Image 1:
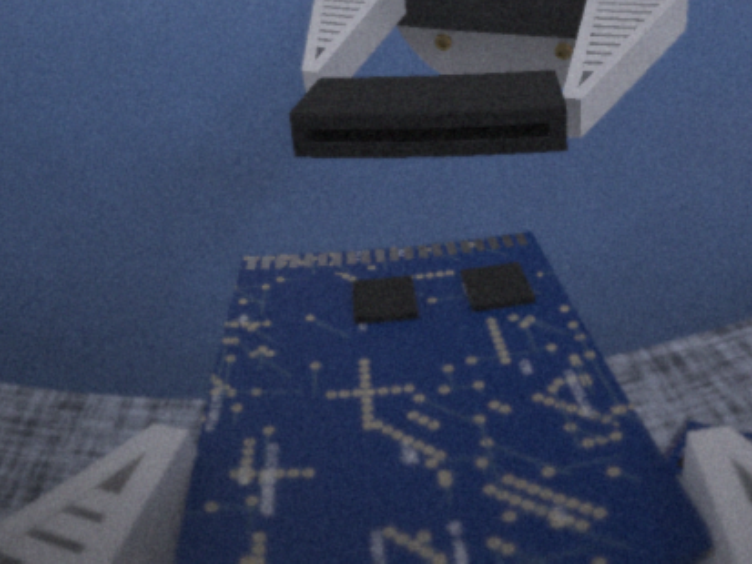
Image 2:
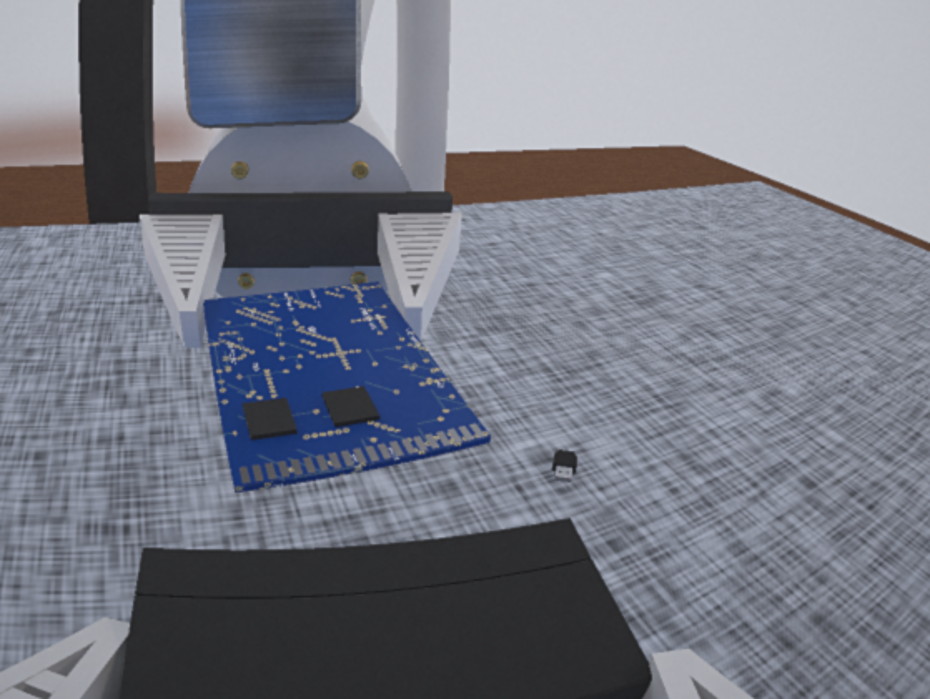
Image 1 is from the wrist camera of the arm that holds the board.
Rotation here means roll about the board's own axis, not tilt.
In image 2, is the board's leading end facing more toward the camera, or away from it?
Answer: Toward
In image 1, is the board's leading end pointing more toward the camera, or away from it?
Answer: Away
